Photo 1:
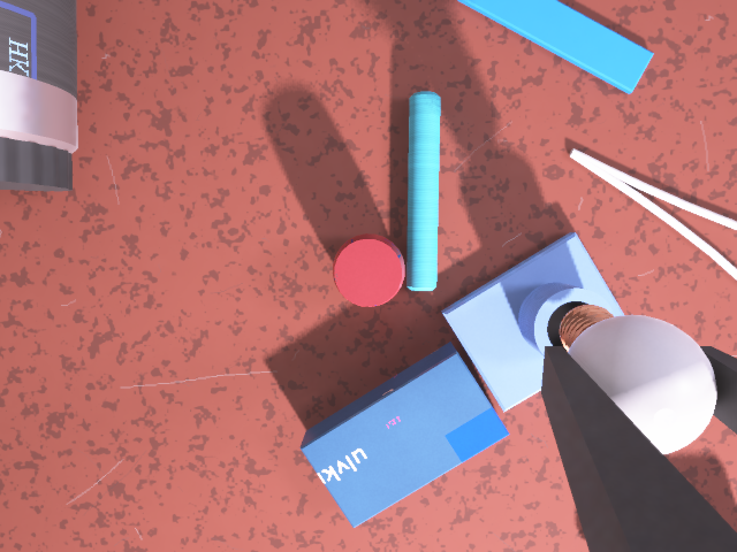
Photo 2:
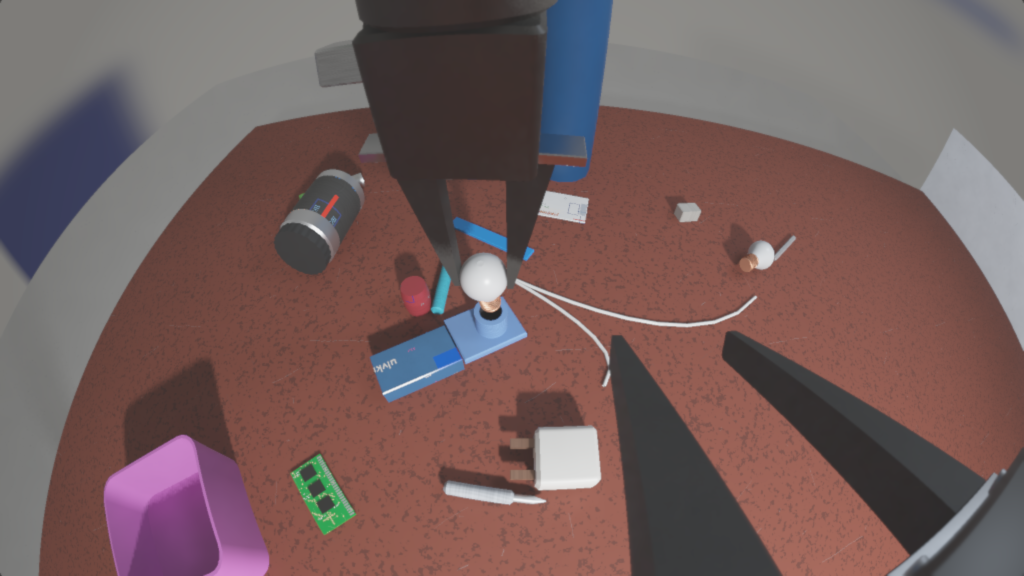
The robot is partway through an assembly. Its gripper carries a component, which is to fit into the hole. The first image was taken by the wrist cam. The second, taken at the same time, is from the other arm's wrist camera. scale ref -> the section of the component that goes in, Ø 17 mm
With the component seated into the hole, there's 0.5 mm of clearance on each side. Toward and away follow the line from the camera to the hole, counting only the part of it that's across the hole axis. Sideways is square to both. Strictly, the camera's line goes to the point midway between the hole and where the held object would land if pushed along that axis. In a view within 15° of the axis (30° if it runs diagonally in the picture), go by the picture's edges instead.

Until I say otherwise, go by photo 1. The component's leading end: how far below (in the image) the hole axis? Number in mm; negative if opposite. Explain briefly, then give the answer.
Leading end at [586, 329], hole at [575, 328]
Gap along the axis ≈ 9.2 mm
Pushed straight in, it lands at [575, 324]
Its miss has a component of 4.1 px up in the image
Scale that way ≈ 3.11 px/mm
Offset = 4.1 / 3.11 = 1.3 mm
=> -1.3
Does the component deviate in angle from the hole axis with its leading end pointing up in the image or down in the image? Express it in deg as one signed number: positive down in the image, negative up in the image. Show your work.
Leading end at [586, 329]
50 mm back along its center line: [658, 411]
If it were straight, that would be at [680, 374]
The difference has a component of 43.1 px down in the image
At about 4.74 px/mm, that's 43.1 / 4.74 = 9.1 mm
Its rear end leans asin(9.1 / 50) = 10° that way, so its leading end points up in the image
=> -10
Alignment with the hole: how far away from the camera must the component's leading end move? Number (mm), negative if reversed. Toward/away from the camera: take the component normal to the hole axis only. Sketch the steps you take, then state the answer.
Photo 1: leading end at [586, 329], hole at [575, 328]
Photo 2: leading end at [490, 302], hole at [490, 311]
Let g be the gap along the axis, d the offset away from photo 1's camera, and s the offset downward in photo 1
s ≈ -1.3 mm
In photo 1 it looks 2.9 mm out along the axis: 0.39 g + 0.92 d + 0.01 s = 2.9
In photo 2 it looks 6.6 mm out along the axis: 0.58 g - 0.45 d - 0.67 s = 6.6
Solving: g = 9.3 mm, d = -0.8 mm
=> +0.8
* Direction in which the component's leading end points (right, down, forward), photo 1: [0.09, -0.25, 0.96]
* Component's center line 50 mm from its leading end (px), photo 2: [481, 266]
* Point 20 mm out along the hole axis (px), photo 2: [489, 295]
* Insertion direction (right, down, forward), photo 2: [-0.01, 0.63, 0.77]
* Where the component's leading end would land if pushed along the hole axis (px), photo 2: [490, 309]
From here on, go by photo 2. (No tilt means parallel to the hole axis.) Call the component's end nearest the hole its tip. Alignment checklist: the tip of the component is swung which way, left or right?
right
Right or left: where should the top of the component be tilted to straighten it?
right
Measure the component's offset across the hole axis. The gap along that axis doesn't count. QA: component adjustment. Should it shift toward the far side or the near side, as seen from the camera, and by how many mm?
Near side, 1.5 mm
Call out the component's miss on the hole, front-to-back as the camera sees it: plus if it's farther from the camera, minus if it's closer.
+1.5 mm
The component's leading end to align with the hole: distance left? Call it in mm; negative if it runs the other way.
+0.1
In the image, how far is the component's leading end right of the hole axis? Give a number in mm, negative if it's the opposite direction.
+0.1
